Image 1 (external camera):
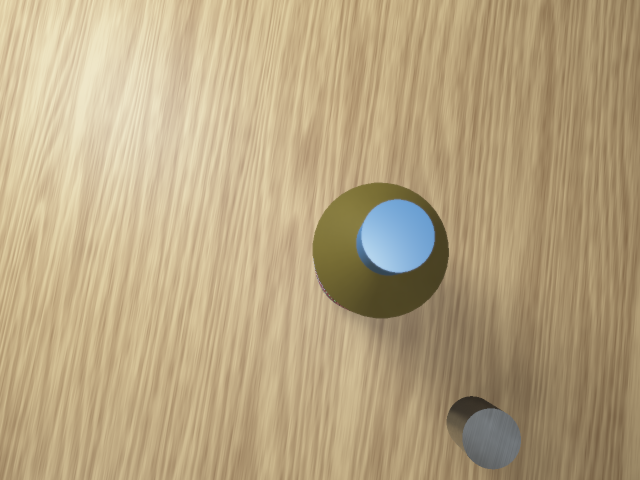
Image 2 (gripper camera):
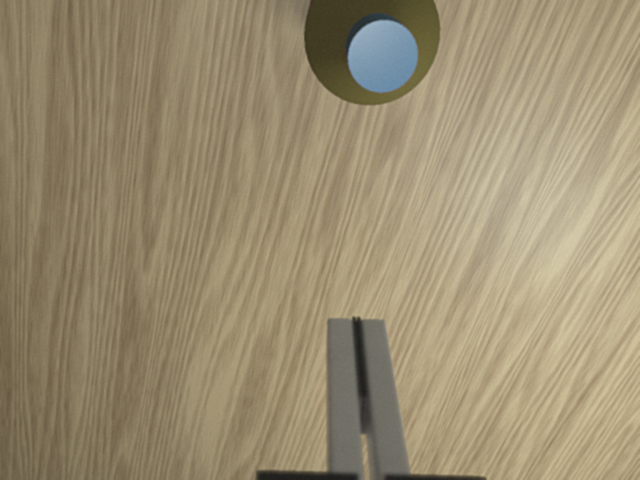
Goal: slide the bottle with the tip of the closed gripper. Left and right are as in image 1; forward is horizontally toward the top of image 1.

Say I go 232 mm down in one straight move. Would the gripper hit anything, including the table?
Yes
